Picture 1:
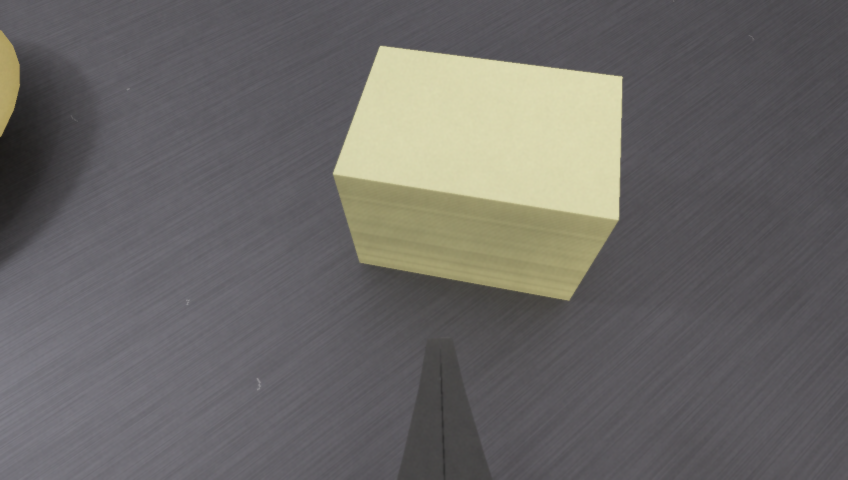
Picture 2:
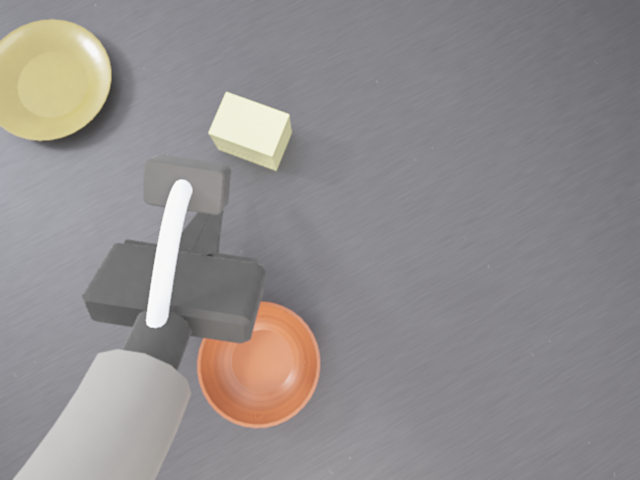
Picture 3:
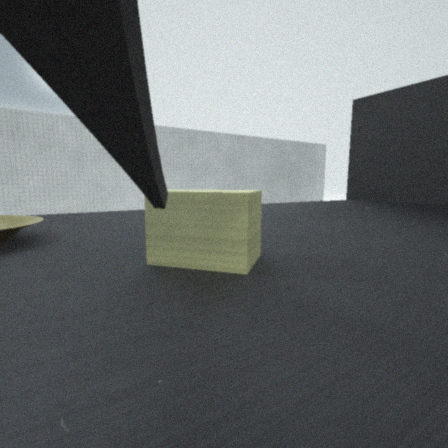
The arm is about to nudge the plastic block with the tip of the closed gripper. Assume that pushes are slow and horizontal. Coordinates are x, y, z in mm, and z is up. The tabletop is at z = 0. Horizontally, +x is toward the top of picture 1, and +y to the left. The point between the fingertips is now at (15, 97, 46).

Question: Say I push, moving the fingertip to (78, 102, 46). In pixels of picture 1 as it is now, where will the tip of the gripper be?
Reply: (418, 128)

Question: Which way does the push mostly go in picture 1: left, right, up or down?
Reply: up

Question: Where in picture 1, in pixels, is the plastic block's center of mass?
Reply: (478, 178)

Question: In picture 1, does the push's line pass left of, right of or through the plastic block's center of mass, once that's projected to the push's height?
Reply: Left of it

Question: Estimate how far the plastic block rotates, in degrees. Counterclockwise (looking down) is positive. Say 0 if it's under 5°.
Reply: -29
